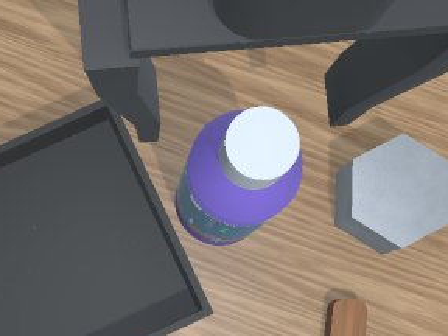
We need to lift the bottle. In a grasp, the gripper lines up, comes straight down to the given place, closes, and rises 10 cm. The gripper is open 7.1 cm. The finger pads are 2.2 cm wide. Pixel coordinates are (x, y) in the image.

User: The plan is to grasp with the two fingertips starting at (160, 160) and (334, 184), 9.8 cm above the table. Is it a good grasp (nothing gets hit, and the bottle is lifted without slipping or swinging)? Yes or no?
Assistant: Yes
